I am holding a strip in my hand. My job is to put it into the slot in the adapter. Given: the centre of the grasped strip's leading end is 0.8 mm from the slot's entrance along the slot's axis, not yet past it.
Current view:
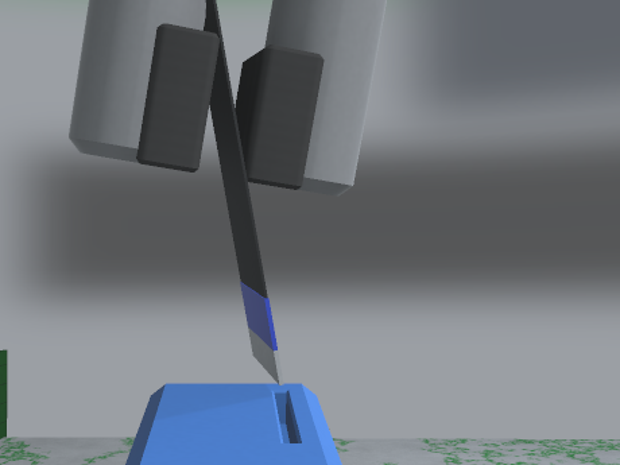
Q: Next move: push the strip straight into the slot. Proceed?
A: No. Tilt the strip's rear end 10° to the right, pivoting on its tip. Twist it 9° clockwise, as seen from its rear end. Shift the strip 2.0 mm to the right and 15.2 mm nearer to the camera. Then slide it straight in.
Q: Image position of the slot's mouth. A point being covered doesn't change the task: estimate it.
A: (285, 413)
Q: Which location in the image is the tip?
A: (267, 368)
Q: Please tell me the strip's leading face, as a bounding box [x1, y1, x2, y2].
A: [253, 355, 283, 385]
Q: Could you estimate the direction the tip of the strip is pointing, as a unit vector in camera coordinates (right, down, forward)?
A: [0.17, 0.98, 0.09]
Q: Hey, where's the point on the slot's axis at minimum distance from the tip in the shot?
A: (285, 406)
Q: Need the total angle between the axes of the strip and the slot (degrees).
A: 10°
